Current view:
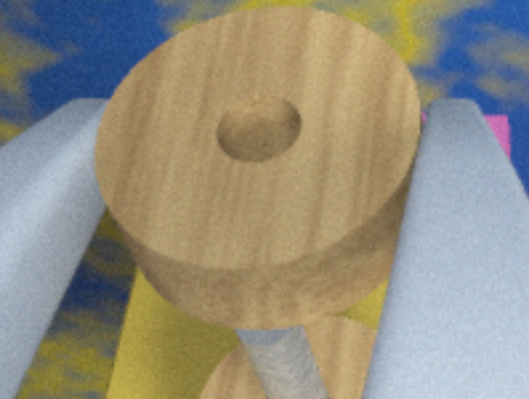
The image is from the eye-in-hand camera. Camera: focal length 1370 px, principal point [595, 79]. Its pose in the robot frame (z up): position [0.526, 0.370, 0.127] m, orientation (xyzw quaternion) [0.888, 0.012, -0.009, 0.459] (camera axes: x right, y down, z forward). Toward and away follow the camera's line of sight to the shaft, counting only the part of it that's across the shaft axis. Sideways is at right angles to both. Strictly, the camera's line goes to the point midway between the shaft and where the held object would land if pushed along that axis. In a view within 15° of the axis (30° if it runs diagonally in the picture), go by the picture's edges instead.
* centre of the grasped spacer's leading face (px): [281, 196]
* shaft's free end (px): [265, 317]
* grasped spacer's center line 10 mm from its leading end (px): [262, 136]
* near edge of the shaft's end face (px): [274, 343]
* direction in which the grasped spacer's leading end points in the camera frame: [0.00, 0.62, 0.79]
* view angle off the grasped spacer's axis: 35°
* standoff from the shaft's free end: 28 mm
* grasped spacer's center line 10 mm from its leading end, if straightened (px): [262, 140]
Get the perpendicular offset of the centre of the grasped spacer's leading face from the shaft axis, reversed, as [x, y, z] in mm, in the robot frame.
[-6.8, 0.0, -0.1]
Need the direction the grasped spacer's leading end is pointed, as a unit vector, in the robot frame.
[0.01, -1.00, 0.05]
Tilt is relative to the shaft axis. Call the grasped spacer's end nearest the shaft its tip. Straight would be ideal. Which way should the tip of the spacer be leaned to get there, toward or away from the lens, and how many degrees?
Away from the lens, 3°
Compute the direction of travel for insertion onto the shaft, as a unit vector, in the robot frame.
[0.00, -1.00, 0.00]
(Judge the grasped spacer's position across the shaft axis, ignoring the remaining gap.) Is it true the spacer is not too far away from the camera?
Yes
